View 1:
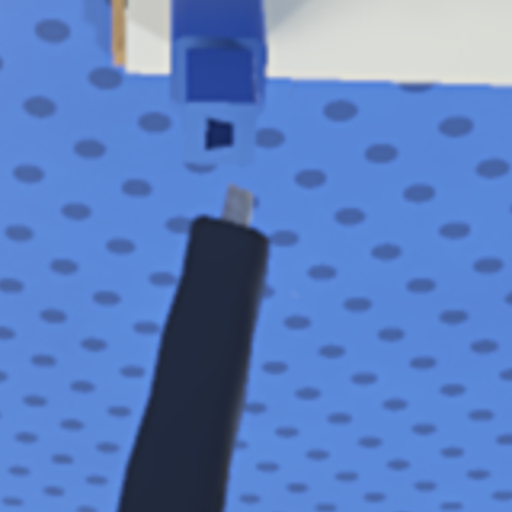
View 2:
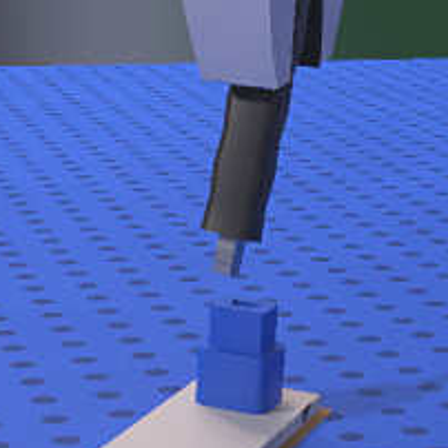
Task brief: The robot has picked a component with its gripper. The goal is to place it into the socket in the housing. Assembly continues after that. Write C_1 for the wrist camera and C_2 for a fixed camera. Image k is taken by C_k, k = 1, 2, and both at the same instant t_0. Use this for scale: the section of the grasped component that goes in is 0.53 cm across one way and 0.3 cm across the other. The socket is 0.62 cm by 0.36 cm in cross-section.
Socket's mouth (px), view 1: (220, 134)
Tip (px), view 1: (240, 200)
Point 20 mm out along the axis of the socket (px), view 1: (227, 298)
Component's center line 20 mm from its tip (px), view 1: (204, 365)
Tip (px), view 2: (223, 273)
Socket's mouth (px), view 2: (244, 304)
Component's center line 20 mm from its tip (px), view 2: (244, 170)
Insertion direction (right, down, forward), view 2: [-0.10, 0.91, 0.41]
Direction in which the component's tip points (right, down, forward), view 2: [-0.23, 0.95, 0.19]
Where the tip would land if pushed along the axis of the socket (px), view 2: (221, 303)
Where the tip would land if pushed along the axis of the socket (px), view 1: (237, 156)
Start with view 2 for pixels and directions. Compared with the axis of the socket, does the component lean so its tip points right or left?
Left
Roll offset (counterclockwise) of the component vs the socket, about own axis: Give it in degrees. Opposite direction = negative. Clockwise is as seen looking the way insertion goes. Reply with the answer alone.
0
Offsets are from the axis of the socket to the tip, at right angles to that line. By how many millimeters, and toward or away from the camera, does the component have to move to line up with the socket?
1 mm away from the camera.
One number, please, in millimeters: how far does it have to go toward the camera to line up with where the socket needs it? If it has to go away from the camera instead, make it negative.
-1 mm
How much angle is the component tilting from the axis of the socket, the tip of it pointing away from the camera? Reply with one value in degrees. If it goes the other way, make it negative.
-12
